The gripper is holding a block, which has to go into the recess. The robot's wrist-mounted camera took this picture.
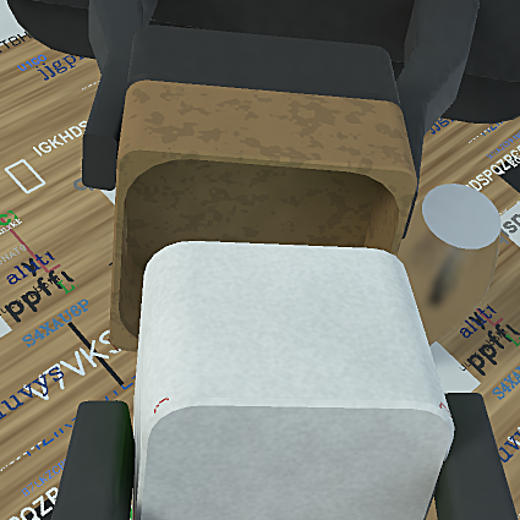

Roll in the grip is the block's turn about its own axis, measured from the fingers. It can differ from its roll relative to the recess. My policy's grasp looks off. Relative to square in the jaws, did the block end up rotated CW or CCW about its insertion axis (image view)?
CW
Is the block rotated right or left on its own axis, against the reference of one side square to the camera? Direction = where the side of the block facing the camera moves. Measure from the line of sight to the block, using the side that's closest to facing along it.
right
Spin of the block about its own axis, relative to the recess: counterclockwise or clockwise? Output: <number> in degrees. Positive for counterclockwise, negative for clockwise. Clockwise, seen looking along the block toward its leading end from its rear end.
0
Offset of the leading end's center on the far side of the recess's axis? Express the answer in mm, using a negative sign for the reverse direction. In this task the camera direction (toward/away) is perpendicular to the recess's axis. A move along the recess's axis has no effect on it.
-9.1
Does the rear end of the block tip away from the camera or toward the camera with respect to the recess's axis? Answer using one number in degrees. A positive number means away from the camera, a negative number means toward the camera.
-4
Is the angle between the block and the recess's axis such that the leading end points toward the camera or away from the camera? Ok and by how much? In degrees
away, 4°
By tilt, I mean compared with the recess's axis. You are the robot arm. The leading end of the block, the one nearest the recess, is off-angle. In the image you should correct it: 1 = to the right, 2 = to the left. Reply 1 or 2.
1
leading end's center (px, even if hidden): (266, 340)
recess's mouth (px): (254, 267)
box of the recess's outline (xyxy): [116, 154, 411, 361]
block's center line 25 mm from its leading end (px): (286, 494)
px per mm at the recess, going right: 6.4
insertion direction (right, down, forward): [-0.03, -0.63, 0.77]
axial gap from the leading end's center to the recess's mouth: 23.1 mm
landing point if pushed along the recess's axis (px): (261, 224)
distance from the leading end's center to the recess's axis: 9.2 mm
